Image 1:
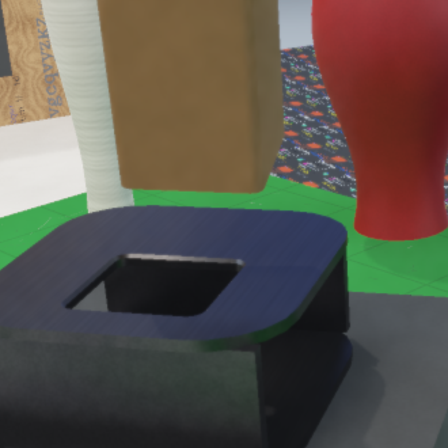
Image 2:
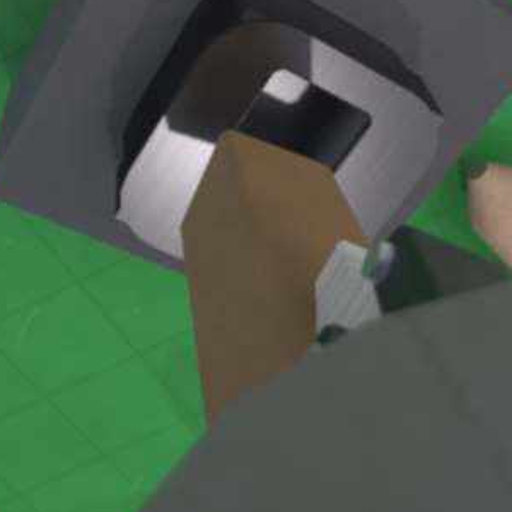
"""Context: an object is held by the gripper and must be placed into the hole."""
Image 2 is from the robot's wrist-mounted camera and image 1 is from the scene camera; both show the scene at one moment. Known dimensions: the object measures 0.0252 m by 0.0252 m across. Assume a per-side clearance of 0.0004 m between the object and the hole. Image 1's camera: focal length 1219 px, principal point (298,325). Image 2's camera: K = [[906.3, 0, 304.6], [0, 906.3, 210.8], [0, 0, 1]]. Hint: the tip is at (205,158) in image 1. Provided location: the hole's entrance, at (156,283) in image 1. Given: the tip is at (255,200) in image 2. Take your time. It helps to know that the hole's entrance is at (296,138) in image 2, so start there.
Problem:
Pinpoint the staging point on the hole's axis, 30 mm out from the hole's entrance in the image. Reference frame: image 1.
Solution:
(137,121)
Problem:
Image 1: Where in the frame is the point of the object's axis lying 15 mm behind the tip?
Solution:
(198,79)
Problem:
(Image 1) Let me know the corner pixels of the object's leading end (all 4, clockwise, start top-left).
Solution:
(154,127), (286,131), (262,194), (118,188)
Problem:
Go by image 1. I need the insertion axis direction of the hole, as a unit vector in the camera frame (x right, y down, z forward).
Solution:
[0.06, 0.91, 0.41]
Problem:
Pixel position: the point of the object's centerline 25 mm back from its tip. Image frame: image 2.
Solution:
(273,255)
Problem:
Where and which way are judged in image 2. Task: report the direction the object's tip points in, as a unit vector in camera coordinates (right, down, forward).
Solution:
[-0.18, -0.42, 0.89]
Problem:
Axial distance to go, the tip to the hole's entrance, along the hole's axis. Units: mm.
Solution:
21.2 mm
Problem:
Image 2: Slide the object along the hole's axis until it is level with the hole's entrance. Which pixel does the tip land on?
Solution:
(245,149)
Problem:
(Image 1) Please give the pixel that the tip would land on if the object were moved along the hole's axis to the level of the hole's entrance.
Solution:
(215,269)
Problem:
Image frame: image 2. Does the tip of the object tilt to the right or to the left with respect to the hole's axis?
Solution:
left
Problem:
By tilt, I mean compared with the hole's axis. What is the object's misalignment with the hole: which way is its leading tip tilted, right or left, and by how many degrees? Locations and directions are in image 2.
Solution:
Left, 3 degrees
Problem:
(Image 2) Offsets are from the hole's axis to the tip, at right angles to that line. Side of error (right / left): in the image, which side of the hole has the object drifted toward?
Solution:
Left
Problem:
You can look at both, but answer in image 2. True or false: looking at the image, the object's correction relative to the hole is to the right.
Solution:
True
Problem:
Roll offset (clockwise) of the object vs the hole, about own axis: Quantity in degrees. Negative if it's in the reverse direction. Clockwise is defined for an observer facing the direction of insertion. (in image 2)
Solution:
-7
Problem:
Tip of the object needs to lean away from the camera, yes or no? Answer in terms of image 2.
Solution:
No
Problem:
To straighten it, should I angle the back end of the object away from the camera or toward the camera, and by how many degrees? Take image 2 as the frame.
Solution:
Away from the camera, 9 degrees
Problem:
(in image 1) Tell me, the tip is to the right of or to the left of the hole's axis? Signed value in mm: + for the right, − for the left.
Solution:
11.1
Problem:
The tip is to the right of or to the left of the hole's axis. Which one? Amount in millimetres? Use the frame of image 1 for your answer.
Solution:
right, 11.1 mm
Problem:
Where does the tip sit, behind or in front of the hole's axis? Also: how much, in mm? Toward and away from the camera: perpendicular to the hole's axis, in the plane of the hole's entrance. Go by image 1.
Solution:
behind, 4.1 mm
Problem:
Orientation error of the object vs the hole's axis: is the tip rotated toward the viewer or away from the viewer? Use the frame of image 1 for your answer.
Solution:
away
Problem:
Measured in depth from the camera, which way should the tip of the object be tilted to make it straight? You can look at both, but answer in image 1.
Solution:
Toward the camera
